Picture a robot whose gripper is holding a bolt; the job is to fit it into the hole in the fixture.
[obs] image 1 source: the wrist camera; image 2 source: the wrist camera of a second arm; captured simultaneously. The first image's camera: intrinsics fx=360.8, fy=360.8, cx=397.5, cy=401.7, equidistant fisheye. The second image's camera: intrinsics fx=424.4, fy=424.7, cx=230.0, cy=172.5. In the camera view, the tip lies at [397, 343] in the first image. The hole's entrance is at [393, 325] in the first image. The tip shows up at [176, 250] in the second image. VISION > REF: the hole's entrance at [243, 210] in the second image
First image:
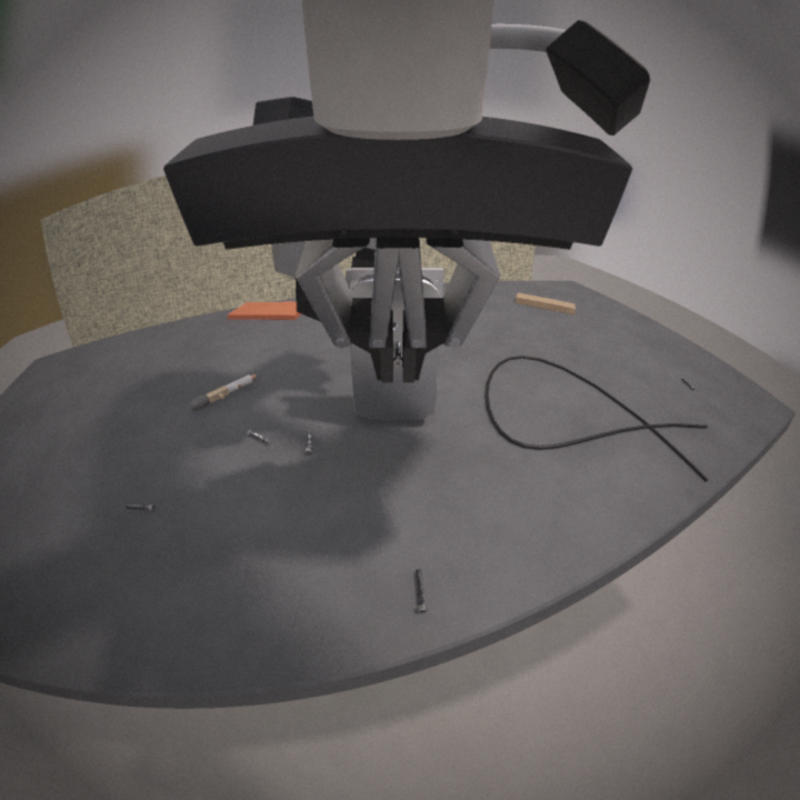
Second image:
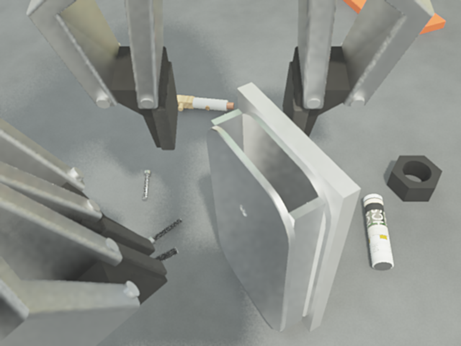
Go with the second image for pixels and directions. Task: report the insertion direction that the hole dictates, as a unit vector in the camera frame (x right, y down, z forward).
[0.86, -0.41, 0.29]
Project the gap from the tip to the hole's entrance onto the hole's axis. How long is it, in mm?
29.3 mm
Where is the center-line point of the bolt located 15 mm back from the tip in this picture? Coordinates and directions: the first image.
[397, 355]
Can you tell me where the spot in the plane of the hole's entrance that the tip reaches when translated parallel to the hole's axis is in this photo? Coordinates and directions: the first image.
[397, 323]
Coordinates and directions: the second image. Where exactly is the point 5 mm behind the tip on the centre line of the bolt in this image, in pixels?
[164, 256]
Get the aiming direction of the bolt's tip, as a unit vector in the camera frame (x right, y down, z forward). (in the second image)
[0.86, -0.41, 0.29]
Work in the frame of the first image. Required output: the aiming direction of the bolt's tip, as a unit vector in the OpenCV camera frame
[0.00, -0.56, 0.83]
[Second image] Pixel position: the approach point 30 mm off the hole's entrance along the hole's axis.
[172, 247]
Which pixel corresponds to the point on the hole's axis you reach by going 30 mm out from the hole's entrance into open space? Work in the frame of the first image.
[392, 346]
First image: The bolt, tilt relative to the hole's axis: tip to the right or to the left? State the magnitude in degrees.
0.0 deg
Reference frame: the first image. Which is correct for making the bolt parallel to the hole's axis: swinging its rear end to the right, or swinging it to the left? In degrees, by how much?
0.0 deg
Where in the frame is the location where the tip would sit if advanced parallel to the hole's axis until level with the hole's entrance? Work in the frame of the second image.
[247, 213]
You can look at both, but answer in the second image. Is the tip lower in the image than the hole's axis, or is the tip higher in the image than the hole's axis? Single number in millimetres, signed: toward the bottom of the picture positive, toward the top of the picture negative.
1.7
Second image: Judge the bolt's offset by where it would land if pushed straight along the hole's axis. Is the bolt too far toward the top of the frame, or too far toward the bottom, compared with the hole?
Too far toward the bottom
